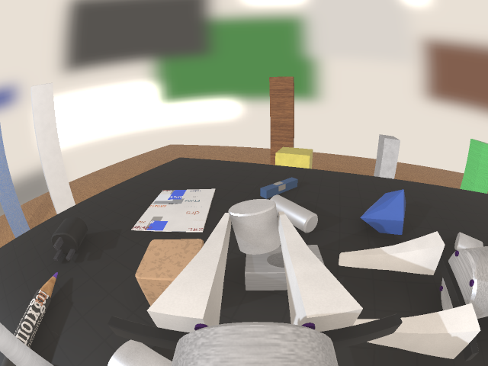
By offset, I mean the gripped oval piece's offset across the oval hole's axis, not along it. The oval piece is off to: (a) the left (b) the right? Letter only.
a
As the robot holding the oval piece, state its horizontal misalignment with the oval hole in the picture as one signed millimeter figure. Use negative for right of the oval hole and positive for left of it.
+23.9 mm
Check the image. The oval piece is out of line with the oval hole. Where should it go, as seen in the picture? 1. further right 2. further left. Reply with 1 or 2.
1
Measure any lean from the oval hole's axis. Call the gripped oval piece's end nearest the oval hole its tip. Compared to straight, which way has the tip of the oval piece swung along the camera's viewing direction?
Away from the camera
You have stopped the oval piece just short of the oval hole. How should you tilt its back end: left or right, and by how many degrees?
Right, 8°
